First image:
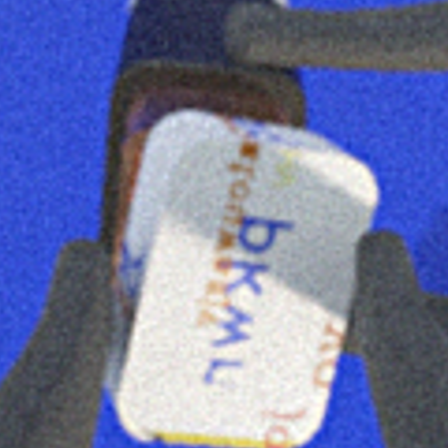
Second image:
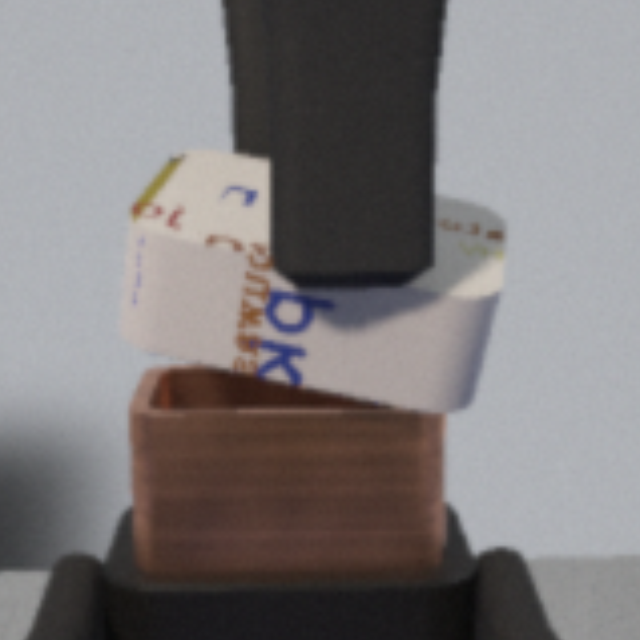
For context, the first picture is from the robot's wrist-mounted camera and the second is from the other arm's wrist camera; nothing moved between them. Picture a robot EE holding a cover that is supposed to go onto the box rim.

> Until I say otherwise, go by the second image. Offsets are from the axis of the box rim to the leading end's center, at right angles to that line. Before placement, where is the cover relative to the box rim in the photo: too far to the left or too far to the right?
It's too far to the right.
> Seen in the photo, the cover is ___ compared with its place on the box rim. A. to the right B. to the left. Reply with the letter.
A
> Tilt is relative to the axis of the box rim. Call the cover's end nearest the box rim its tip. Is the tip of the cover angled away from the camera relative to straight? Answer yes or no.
yes
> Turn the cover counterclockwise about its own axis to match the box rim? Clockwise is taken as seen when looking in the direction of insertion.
Yes
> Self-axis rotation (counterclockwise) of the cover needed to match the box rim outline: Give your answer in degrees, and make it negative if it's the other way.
9.0
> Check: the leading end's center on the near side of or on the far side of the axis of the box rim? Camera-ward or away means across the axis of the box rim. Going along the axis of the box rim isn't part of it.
Near side
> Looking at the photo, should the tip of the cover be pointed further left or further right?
It should be pointed further right.
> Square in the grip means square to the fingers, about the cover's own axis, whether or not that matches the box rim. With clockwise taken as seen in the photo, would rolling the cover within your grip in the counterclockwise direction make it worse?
No
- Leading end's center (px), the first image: (218, 261)
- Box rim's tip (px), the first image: (198, 249)
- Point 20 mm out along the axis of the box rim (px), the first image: (196, 321)
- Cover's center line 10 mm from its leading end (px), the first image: (240, 286)
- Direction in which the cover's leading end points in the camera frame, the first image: [-0.30, -0.16, 0.94]
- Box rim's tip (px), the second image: (287, 386)
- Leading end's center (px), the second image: (307, 328)
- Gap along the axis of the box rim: 7.6 mm
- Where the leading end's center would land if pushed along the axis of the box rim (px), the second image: (308, 391)
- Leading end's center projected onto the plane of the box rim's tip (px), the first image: (218, 236)
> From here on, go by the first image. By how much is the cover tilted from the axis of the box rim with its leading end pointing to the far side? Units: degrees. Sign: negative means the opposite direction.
7.9
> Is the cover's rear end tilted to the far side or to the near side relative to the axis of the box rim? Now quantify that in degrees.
7.9° to the near side
